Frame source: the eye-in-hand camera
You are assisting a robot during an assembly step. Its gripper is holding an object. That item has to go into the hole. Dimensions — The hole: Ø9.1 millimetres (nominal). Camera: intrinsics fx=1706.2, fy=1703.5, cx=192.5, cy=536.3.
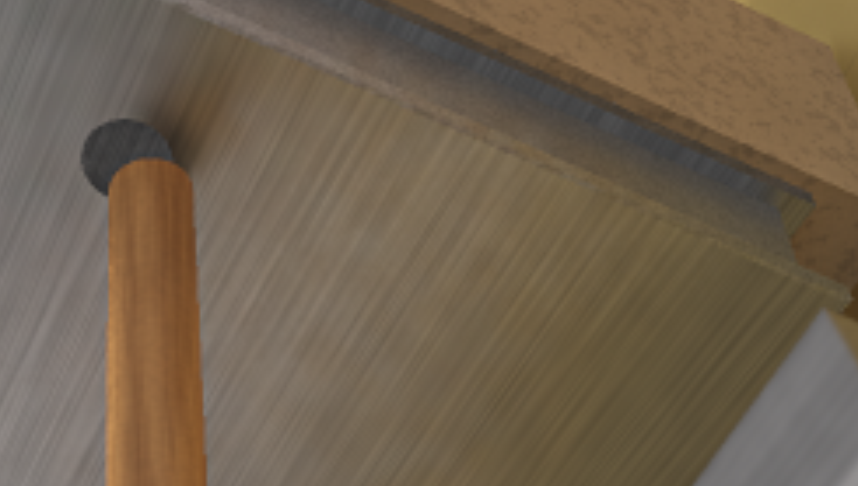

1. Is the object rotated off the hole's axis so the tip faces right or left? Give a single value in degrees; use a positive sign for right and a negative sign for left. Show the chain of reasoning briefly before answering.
Tip at [151, 190]
30 mm back along its center line: [155, 406]
If it were straight, that would be at [119, 371]
The difference has a component of 42.8 px right
At about 11.77 px/mm, that's 42.8 / 11.77 = 3.6 mm
Its rear end leans asin(3.6 / 30) = 7° that way, so its tip points left
Answer: -7
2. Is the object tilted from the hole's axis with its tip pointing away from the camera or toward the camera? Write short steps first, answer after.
If it were straight, the object would be seen about 30° from end-on
It's seen about 37° from end-on
Its rear end leans 37 - 30 = 7° away from the camera, so its tip points toward the camera
Answer: toward
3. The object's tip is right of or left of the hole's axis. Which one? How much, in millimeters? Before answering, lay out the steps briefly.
Tip at [151, 190], hole at [126, 161]
Gap along the axis ≈ 3.5 mm
Pushed straight in, it lands at [154, 172]
Its miss has a component of 29.1 px right
Scale that way ≈ 10.15 px/mm
Offset = 29.1 / 10.15 = 2.9 mm
Answer: right, 2.9 mm
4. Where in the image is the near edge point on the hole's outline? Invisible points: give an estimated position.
[134, 120]
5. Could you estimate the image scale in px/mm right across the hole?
10.2
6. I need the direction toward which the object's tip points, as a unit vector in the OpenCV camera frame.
[-0.03, -0.75, 0.66]
